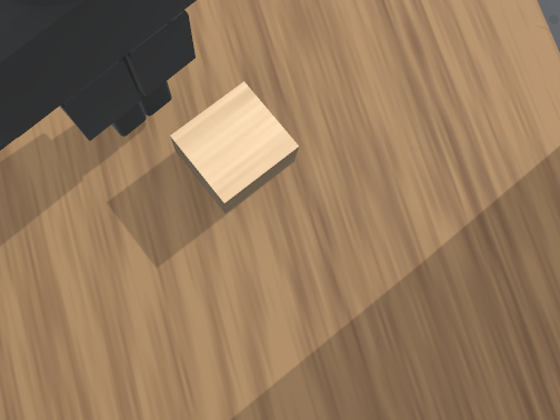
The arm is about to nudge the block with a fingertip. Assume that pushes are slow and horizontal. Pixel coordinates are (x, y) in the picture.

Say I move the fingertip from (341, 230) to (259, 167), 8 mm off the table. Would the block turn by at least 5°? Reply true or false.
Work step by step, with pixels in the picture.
In the picture, it goes mostly left.
The center of mass is at (234, 149).
The push's line passes through the center of mass.
Pushing left, through the center of mass, slides it with almost no turn.
Answer: false
